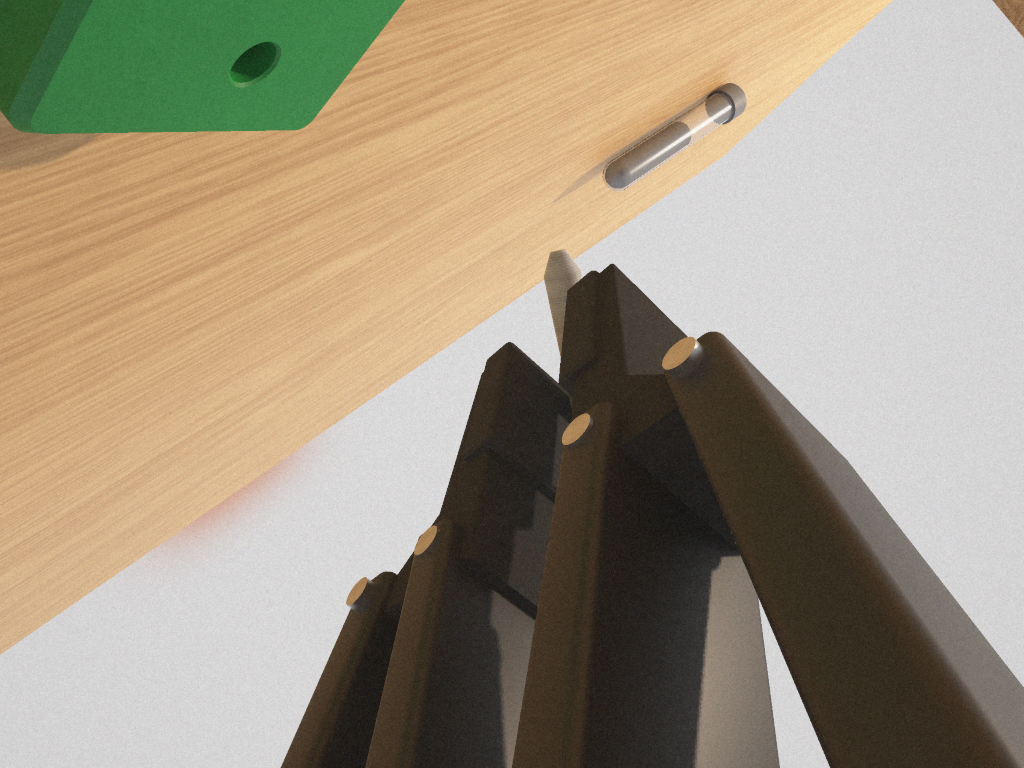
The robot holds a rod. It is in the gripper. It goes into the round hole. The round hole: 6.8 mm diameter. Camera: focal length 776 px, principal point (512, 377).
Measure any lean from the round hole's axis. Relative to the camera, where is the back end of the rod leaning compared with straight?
Away from the camera
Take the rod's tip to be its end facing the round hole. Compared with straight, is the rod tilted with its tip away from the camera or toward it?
It's tilted with its tip toward the camera.
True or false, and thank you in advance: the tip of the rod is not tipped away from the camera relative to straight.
True
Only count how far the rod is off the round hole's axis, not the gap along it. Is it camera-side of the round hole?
No.
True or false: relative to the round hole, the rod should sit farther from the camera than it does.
False
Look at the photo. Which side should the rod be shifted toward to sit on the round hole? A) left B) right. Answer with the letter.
A
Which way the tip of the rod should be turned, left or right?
It should be turned to the left.
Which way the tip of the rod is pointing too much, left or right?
It points too much to the right.
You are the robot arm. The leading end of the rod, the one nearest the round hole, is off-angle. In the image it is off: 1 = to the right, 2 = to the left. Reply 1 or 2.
1
